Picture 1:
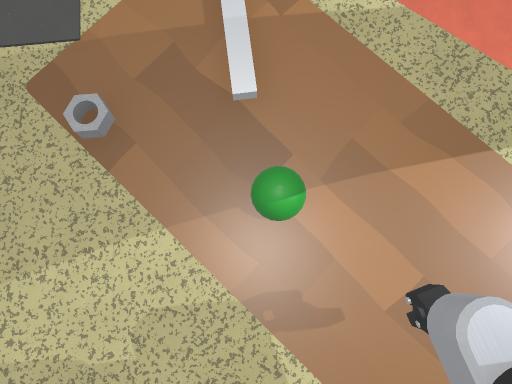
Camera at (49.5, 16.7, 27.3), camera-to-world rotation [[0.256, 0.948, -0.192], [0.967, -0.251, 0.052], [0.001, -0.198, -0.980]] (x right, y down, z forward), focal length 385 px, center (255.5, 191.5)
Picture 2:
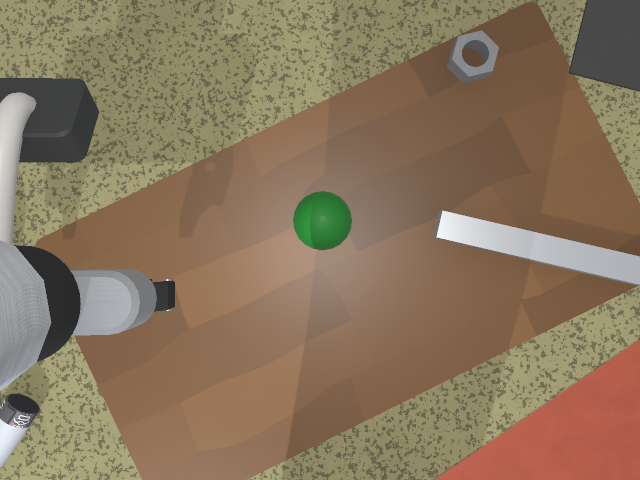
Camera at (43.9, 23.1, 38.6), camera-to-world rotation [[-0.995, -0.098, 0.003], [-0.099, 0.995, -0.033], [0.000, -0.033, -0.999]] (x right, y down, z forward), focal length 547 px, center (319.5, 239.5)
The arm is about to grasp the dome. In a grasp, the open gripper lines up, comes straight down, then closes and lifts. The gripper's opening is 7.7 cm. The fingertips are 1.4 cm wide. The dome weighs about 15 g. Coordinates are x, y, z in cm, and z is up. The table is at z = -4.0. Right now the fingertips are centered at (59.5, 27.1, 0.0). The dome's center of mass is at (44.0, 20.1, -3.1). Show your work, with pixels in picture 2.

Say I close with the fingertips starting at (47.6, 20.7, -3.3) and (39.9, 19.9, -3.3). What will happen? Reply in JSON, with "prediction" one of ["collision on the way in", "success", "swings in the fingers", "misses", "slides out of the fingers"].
Open fingertips: (275, 223) and (375, 221)
Their height above the table: 0.7 cm
Way in: clear.
The fingers overlap it by 1.6 cm from their tips.
Width at the pads: 4.3 cm
Once gripped, the pads press on it about 20° from head-on.
Weight: about 15 g
Center of mass: (322, 219), 0.2 cm horizontally from the middle of where it's gripped
The pads can hold that.
Answer: {"prediction": "success"}
